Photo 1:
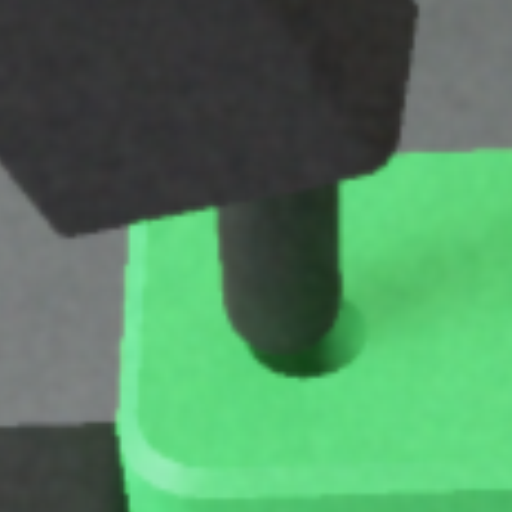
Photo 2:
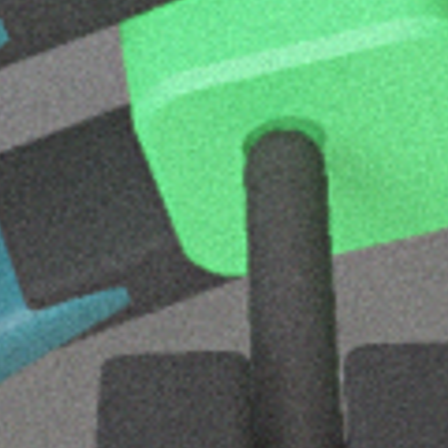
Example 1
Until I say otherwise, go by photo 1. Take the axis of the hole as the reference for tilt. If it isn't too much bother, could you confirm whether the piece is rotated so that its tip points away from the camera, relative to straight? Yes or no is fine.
Yes
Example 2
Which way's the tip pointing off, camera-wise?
Away from the camera.
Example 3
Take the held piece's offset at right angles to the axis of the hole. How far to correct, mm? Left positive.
-1.3 mm
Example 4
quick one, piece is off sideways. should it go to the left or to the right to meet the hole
to the right
